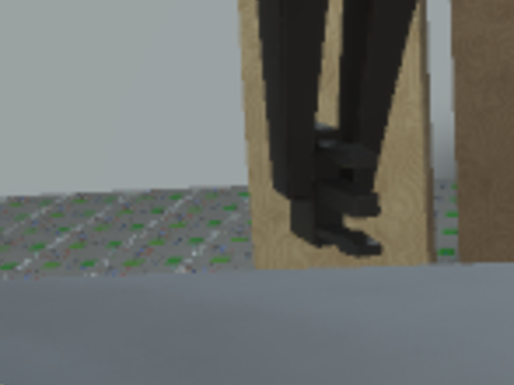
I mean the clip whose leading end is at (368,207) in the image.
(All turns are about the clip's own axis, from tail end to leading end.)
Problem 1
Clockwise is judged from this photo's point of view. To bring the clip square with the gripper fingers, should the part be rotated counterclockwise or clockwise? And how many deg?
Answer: Clockwise, 6°
